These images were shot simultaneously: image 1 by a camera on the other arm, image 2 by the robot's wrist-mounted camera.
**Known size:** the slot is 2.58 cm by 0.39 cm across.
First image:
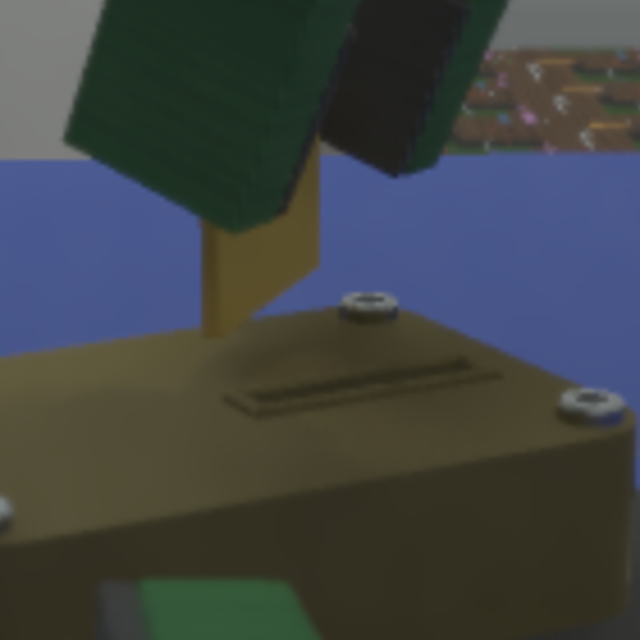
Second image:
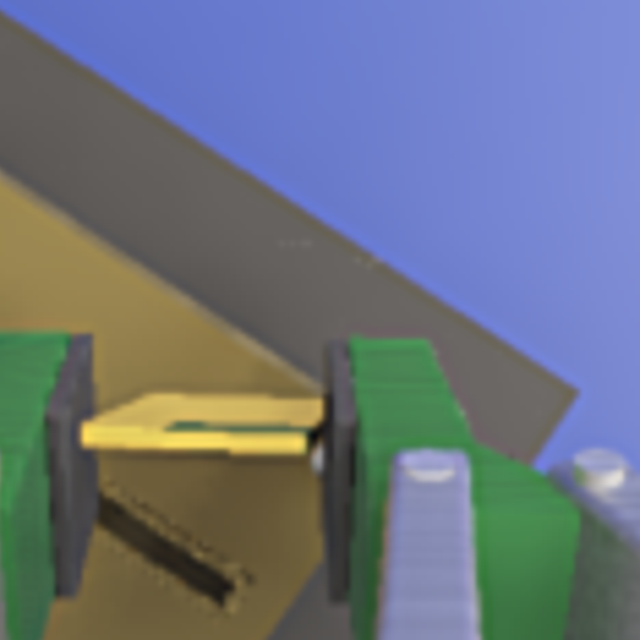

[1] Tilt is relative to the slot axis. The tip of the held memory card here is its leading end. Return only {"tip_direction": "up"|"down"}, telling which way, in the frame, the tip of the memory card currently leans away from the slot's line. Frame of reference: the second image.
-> {"tip_direction": "up"}
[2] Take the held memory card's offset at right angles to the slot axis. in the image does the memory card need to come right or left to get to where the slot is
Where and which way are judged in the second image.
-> left
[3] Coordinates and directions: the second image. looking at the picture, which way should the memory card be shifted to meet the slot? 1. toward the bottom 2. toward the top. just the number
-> 1
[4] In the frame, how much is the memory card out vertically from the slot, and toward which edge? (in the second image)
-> 18.1 mm, toward the top edge
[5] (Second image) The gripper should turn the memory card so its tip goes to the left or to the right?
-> So the tip goes to the left.
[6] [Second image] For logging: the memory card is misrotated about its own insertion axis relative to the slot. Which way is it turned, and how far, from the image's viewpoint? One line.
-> counterclockwise 33 degrees
